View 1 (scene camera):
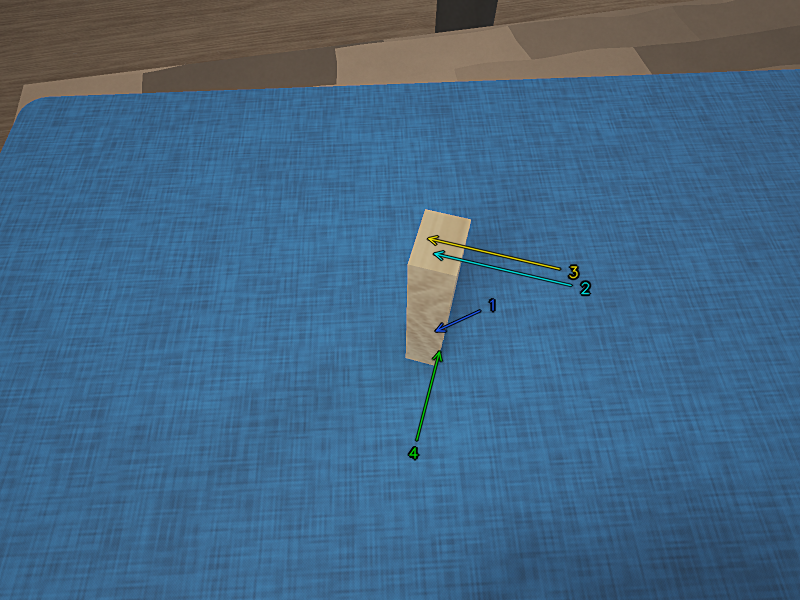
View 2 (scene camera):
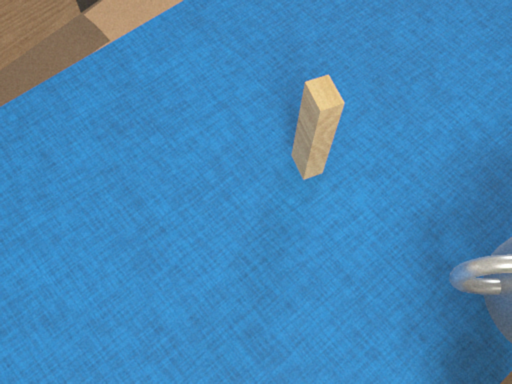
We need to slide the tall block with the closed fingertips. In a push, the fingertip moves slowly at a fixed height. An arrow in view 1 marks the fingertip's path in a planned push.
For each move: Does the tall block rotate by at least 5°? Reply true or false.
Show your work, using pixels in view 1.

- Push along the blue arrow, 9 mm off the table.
Center of mass: (431, 302)
Path: (479, 310) to (436, 330)
The line of the push goes through the center of mass.
The fingertip meets that side 38° from head-on, so it slides along it, and the force ends up right of the center of mass.
That turns it counterclockwise.
Answer: true
